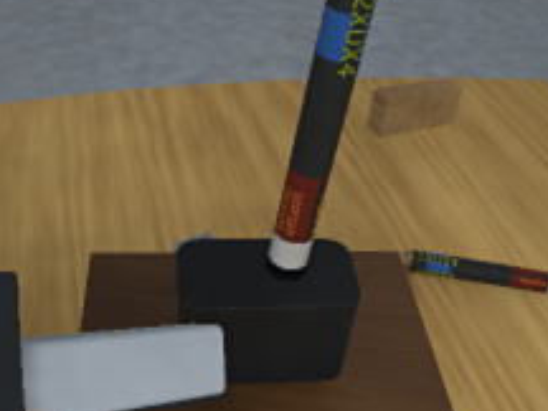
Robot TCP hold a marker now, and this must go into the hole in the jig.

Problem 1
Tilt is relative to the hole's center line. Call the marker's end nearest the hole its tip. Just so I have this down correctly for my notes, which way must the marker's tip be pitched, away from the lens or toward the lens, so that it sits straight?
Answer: Away

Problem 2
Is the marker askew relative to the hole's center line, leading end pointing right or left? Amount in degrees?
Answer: Left, 5°

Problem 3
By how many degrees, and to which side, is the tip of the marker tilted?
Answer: 5° to the left

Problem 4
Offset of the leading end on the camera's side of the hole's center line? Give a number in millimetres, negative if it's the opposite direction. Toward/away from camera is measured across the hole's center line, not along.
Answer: -0.3

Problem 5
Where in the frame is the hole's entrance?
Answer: (287, 266)

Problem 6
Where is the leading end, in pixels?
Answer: (287, 258)

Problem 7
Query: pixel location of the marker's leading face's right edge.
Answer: (303, 261)

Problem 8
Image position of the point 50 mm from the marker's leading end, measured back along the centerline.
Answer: (323, 114)

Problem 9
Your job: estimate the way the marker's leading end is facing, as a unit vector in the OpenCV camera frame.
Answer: [-0.18, 0.73, 0.66]

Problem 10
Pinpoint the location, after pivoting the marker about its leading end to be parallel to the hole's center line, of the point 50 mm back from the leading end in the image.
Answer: (306, 114)

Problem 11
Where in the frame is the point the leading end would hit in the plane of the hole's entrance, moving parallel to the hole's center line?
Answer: (286, 265)
